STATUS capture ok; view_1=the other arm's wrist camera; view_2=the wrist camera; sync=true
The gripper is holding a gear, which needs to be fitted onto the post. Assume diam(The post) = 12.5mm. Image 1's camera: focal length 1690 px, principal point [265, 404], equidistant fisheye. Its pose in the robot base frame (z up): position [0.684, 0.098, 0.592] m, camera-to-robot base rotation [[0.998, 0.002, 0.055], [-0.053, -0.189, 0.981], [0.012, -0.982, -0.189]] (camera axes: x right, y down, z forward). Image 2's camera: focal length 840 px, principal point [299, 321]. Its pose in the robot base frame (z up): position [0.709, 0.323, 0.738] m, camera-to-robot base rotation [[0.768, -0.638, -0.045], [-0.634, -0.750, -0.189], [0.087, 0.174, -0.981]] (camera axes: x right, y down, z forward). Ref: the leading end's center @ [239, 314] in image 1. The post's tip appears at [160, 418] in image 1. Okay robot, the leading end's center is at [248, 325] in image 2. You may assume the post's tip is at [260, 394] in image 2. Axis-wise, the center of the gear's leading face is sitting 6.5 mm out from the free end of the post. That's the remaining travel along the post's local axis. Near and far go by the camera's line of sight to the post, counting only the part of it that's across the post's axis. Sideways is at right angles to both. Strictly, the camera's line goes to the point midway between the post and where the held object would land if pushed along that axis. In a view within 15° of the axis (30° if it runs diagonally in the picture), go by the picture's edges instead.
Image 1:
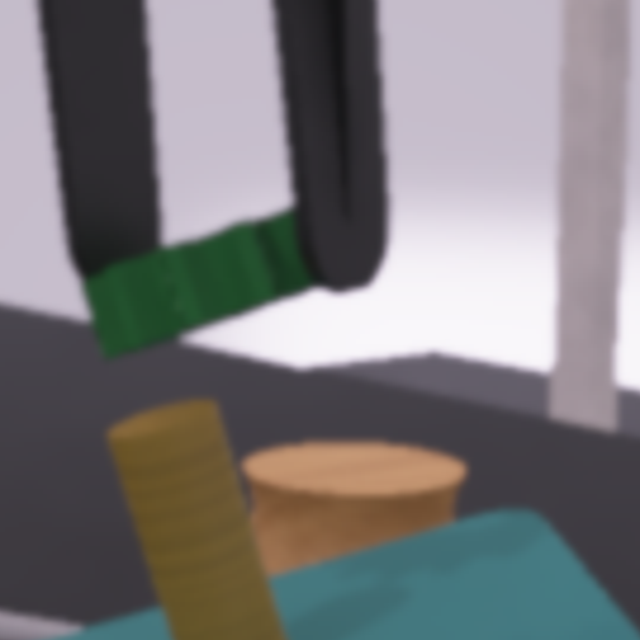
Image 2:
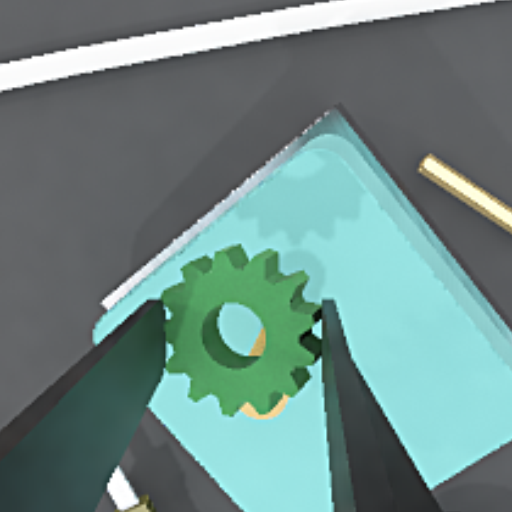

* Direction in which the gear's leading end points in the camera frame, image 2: [0.28, -0.24, 0.93]
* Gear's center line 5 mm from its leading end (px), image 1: [225, 274]
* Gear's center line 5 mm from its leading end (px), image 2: [240, 331]
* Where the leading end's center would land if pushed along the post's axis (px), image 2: [254, 314]
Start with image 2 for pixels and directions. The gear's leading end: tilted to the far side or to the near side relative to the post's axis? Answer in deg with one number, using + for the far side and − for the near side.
2
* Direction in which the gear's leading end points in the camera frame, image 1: [0.32, 0.95, 0.02]
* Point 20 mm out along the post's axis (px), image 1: [108, 245]
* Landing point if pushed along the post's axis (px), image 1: [254, 366]
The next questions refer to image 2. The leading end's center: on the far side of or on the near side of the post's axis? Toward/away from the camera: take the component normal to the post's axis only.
Near side
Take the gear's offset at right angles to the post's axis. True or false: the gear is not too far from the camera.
True
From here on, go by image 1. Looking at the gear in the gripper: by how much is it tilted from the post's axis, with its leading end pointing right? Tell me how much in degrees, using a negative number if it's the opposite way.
2
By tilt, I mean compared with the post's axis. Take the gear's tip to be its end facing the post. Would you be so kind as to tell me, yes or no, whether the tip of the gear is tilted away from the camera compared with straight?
No
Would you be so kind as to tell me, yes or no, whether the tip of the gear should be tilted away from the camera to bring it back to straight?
Yes
